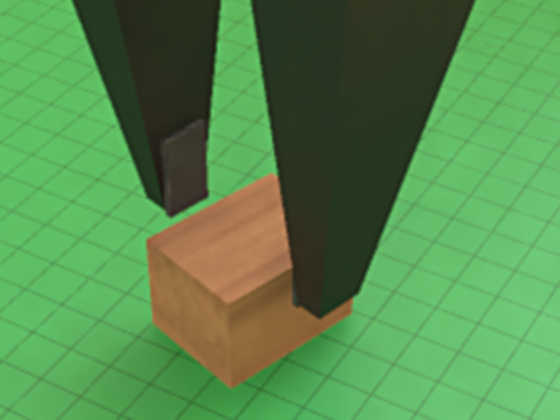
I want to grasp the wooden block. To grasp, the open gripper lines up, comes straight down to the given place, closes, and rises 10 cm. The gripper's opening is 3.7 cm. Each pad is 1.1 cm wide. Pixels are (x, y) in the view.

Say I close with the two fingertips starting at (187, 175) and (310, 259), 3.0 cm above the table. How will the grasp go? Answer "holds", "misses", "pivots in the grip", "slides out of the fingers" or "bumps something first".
misses
